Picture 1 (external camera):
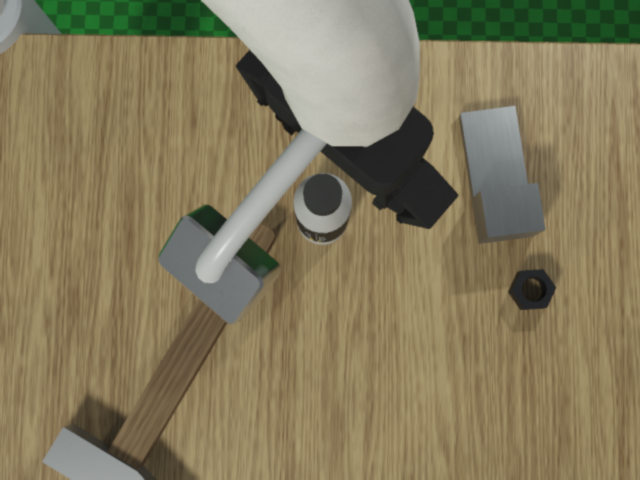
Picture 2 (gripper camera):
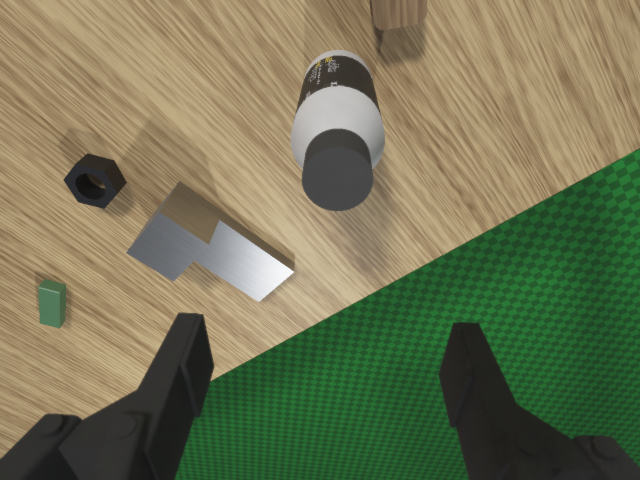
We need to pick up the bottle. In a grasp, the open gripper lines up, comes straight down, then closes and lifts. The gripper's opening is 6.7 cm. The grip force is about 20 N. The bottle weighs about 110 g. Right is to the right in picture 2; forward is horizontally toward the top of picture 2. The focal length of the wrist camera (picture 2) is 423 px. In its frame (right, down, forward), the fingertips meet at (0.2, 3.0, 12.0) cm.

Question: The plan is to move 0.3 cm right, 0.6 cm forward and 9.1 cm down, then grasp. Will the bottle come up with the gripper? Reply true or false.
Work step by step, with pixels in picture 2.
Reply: Open fingertips: (264, 176) and (412, 180)
Their height above the table: 10.3 cm
Way in: clear.
The fingers overlap it by 2.3 cm from their tips.
Width at the pads: 2.9 cm
Once gripped, the pads press on it about 25° from head-on.
Weight: about 110 g
Center of mass: (337, 117), 0.7 cm horizontally from the middle of where it's gripped
The pads can hold that.
Answer: true
